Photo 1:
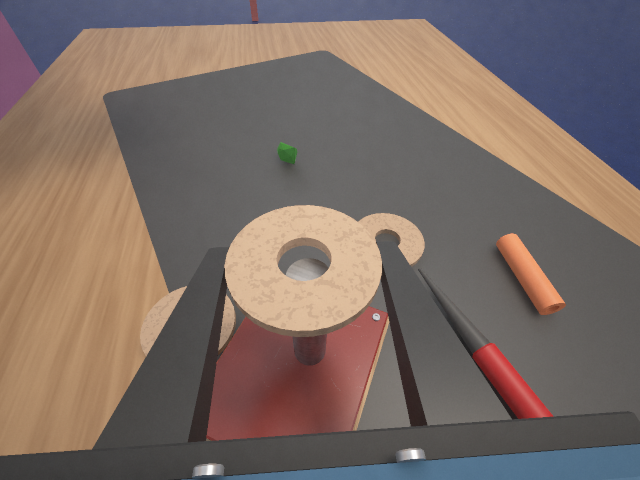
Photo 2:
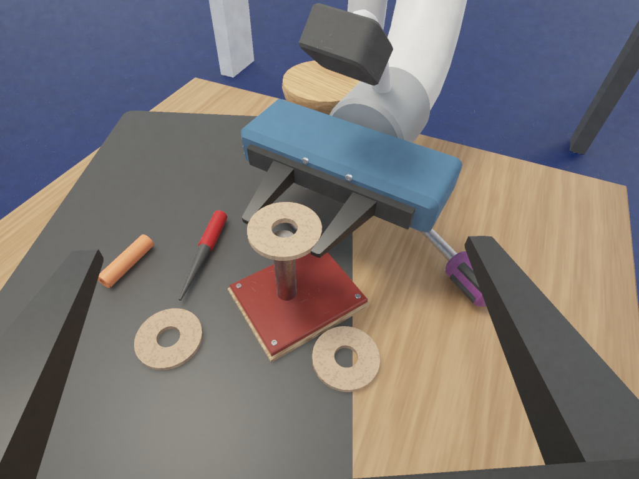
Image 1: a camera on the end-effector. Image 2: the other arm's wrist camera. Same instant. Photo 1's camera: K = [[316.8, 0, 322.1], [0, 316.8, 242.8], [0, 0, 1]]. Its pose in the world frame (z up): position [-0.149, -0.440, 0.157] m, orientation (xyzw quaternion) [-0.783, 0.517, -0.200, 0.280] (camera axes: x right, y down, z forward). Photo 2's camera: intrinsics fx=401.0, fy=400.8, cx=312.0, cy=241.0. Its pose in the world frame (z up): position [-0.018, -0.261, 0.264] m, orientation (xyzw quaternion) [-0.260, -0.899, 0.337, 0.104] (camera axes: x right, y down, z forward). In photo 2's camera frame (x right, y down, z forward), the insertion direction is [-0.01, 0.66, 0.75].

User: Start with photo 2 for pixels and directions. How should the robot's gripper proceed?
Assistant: Shift the grasped item 1.3 mm left. Then slide it straight on.
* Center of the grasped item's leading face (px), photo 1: (304, 265)
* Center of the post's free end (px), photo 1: (308, 276)
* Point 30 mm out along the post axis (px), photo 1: (307, 209)
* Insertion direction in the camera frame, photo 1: [-0.02, 0.65, 0.76]
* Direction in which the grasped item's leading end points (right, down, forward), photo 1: [-0.03, 0.65, 0.76]
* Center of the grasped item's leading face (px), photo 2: (284, 232)
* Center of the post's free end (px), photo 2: (283, 238)
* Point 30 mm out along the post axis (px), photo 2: (281, 204)
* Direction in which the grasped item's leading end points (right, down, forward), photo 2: [0.00, 0.66, 0.75]
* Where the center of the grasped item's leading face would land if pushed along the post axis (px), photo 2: (285, 238)
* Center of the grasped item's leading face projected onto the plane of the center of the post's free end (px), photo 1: (304, 277)
